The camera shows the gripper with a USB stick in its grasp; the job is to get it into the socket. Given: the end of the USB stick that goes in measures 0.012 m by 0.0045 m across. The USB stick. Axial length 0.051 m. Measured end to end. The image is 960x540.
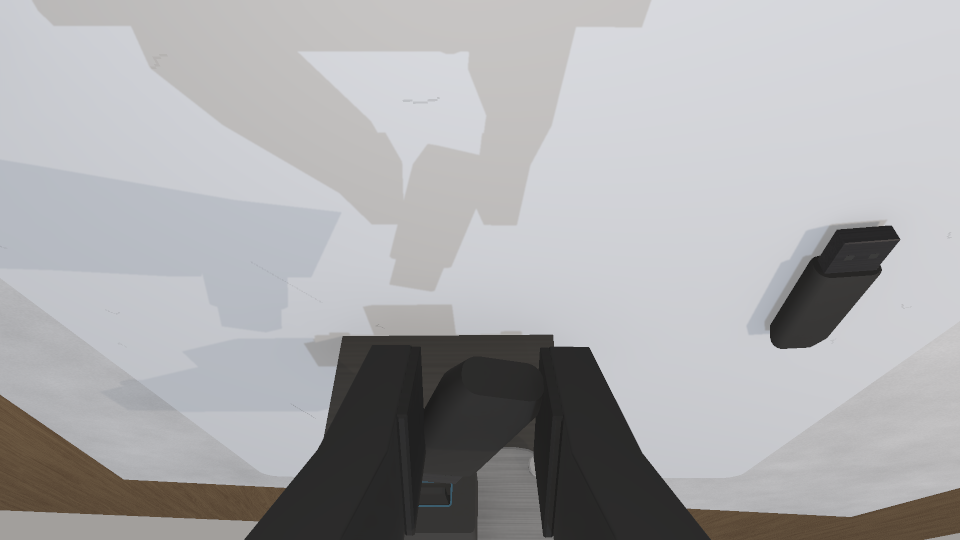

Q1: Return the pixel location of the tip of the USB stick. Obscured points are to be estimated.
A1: (429, 471)
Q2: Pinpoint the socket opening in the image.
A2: (423, 493)
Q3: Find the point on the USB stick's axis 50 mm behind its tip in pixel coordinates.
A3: (501, 380)
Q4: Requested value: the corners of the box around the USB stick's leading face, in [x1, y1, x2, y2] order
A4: [401, 458, 456, 484]
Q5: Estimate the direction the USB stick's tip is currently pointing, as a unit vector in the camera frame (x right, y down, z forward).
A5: [-0.28, 0.57, 0.77]
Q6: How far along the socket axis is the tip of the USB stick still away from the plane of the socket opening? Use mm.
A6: Can't tell exactly when looking along the axis: about 0 to 14 mm. A side view would settle it.
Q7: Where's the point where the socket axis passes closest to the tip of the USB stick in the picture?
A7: (419, 483)
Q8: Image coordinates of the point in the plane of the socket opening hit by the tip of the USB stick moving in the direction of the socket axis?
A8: (433, 481)
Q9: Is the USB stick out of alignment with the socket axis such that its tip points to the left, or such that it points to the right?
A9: left
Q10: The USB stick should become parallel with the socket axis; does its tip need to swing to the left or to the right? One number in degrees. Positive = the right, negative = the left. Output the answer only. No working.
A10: 18
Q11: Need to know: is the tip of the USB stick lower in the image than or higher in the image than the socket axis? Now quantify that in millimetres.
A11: higher, 2.6 mm
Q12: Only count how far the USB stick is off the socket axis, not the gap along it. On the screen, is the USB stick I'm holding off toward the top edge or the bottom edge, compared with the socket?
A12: top
